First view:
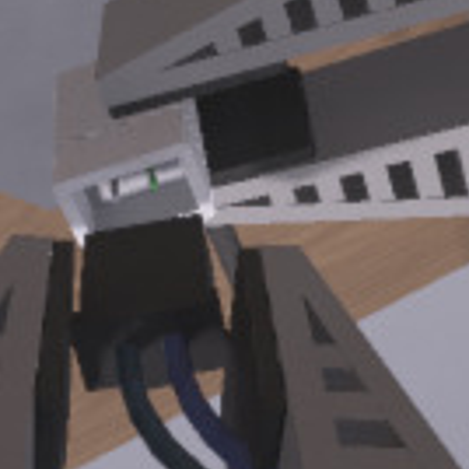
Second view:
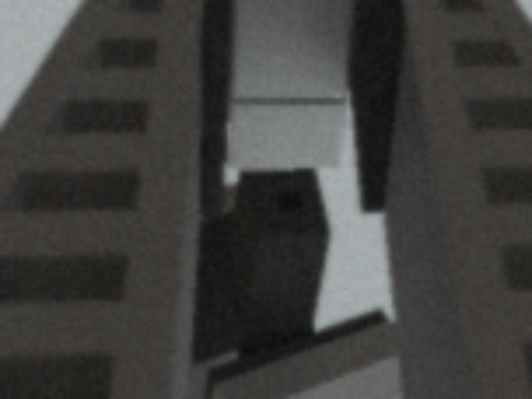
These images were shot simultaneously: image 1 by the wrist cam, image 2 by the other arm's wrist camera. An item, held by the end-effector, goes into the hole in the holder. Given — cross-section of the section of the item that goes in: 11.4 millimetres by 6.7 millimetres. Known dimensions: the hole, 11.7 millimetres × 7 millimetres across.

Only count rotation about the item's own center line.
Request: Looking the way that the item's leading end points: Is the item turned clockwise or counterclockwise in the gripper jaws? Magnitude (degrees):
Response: Counterclockwise, 15 deg

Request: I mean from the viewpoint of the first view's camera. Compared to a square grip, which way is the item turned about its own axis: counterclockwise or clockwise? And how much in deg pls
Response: Counterclockwise, 15 deg

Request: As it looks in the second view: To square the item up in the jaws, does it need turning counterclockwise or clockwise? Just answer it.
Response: Counterclockwise

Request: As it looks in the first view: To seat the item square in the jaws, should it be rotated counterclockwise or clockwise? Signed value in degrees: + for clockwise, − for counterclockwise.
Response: +15
